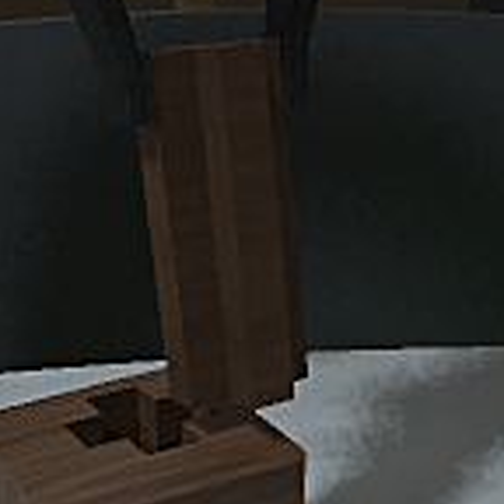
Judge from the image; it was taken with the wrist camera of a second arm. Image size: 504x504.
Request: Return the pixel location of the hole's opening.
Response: [141, 418]

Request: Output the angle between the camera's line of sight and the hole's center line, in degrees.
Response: 63 degrees

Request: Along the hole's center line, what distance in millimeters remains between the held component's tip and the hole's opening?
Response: 9.0 mm

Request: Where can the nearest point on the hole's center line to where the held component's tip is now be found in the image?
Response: [140, 389]

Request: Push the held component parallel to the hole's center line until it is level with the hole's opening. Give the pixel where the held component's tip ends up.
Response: [240, 417]

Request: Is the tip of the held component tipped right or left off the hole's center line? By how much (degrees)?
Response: right, 5 degrees

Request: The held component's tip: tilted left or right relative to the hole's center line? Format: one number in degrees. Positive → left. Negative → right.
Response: -5

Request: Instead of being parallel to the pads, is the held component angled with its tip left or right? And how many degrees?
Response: right, 1 degree

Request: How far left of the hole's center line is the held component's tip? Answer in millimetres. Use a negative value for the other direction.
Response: -26.8

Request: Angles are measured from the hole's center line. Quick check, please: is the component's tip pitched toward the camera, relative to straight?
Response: Yes

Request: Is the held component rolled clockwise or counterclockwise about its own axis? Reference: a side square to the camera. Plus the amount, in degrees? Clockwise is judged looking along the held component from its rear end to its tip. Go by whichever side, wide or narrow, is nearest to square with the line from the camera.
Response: counterclockwise, 28 degrees
